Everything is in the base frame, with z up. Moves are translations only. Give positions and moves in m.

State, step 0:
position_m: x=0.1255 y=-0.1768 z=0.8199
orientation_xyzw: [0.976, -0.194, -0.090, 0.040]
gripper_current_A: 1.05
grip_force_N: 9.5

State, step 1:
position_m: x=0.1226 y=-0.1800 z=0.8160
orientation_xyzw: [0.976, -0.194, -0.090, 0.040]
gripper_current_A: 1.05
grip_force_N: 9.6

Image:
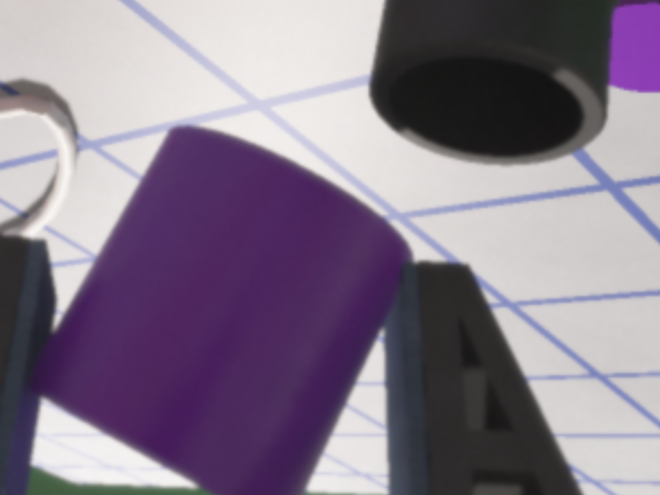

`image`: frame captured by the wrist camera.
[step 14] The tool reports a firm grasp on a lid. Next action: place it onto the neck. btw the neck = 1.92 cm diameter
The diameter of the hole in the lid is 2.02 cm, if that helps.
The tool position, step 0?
x=0.1255 y=-0.1768 z=0.8199

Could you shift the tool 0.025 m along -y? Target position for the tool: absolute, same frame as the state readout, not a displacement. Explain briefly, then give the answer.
Now at x=0.1226 y=-0.1800 z=0.8160
Move by x=0.0000 y=-0.0250 z=0.0000
x: 0.1226 + 0.0000 = 0.1226
y: -0.1800 - 0.0250 = -0.2050
z: 0.8160 + 0.0000 = 0.8160
So: x=0.1226 y=-0.2050 z=0.8160

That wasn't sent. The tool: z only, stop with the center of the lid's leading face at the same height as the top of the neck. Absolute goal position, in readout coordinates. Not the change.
x=0.1226 y=-0.1800 z=0.8095

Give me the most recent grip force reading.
9.6 N
